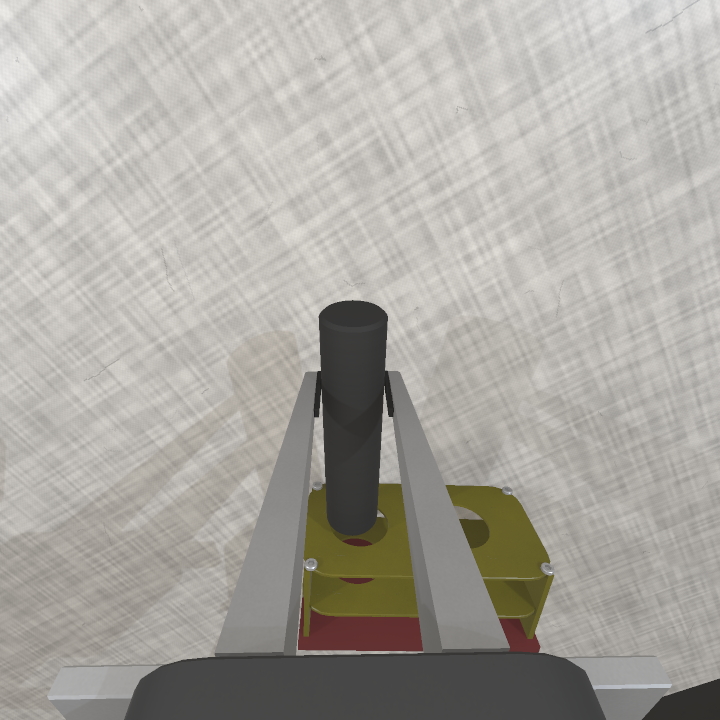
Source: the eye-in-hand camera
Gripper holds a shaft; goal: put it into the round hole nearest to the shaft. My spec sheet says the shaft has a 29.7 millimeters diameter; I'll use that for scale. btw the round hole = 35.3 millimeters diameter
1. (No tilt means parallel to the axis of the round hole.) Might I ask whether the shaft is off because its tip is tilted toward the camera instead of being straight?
No
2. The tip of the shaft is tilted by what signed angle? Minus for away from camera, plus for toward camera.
-8°
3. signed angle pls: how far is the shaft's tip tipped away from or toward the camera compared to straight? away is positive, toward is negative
+8°
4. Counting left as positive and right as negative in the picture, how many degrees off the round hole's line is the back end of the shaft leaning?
2°
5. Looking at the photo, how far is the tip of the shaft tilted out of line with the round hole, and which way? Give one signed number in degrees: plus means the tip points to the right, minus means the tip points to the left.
2°
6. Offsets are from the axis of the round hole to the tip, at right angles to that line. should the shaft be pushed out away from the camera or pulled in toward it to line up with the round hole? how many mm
pushed out away from the camera, 2.1 mm
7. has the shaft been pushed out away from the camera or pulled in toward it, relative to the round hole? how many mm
pulled in toward the camera, 2.1 mm
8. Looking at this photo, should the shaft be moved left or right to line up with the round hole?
It should be moved right.
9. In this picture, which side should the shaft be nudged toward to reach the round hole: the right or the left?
It should be nudged toward the right.
